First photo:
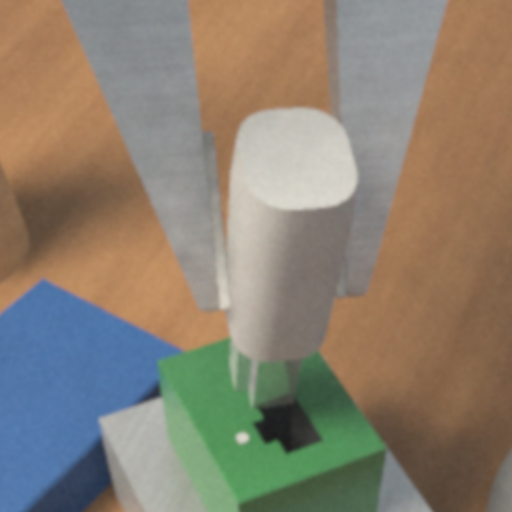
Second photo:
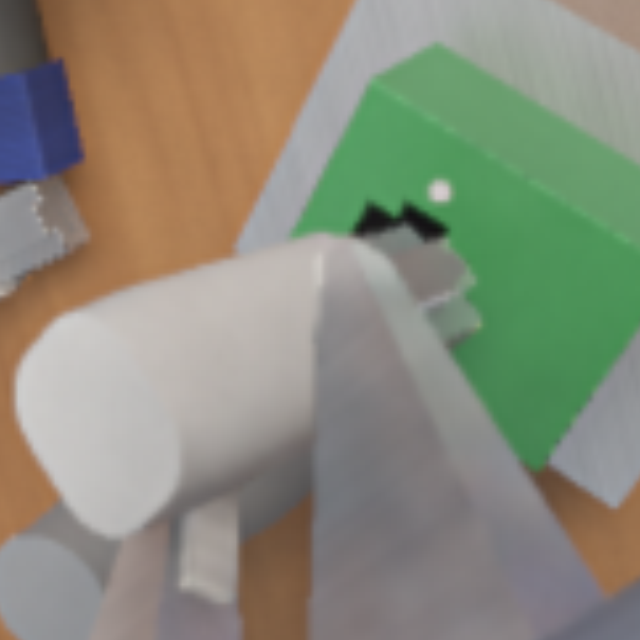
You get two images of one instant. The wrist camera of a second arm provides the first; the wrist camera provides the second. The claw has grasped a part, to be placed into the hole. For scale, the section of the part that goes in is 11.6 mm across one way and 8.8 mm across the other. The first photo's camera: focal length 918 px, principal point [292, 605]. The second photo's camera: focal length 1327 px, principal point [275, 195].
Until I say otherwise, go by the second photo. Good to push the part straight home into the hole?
Not yet. Tilt the part's rear end 11 degrees to the right and 6 degrees toward the bottom of the picture, pivoting on its leading end. Twist it 14 degrees anticlockwise, as seen from its rear end. Move the part 5.0 mm to the left. Then slide it straight in.
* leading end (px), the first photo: [265, 375]
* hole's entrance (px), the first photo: [289, 422]
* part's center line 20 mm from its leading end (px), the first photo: [277, 294]
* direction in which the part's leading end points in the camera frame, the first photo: [-0.11, 0.33, 0.94]
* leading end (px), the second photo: [425, 292]
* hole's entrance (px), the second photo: [403, 257]
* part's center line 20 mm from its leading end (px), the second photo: [301, 342]
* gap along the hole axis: 7.5 mm
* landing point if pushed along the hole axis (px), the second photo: [450, 266]
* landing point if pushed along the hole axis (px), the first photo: [266, 408]
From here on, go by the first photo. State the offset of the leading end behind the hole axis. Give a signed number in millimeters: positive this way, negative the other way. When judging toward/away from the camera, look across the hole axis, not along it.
3.2
